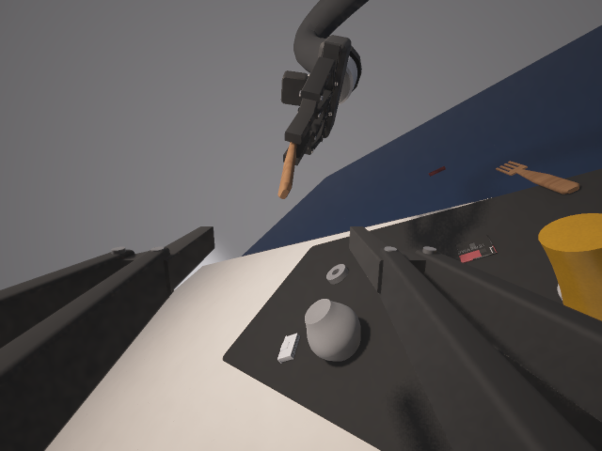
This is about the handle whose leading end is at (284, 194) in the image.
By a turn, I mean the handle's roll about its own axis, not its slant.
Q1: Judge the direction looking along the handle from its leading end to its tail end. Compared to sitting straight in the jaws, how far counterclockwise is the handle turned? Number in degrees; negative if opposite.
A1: -17
